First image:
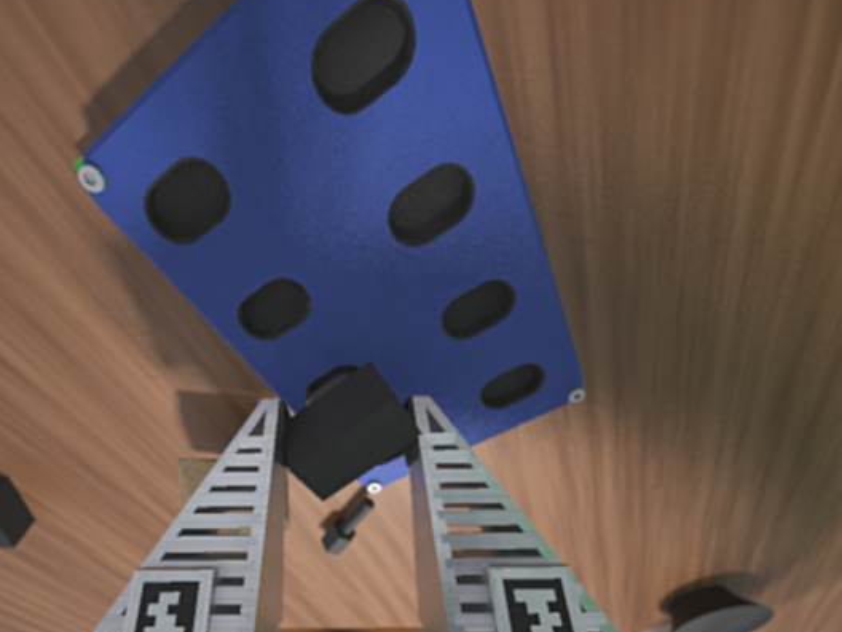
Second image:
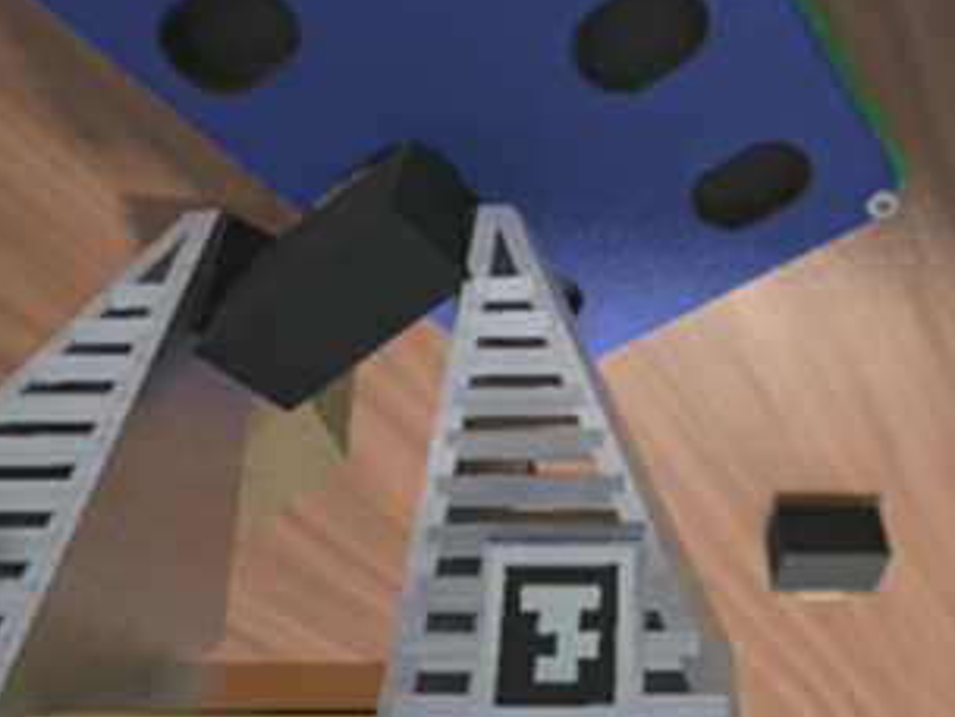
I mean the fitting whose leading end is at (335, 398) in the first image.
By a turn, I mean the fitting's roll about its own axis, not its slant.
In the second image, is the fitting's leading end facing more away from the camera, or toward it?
Away
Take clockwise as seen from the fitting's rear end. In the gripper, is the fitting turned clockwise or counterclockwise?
Counterclockwise
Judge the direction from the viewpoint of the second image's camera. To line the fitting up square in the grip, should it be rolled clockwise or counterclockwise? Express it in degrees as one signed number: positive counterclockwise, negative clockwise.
-32
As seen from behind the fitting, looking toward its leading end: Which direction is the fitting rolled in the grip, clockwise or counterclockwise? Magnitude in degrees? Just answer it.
Counterclockwise, 32°
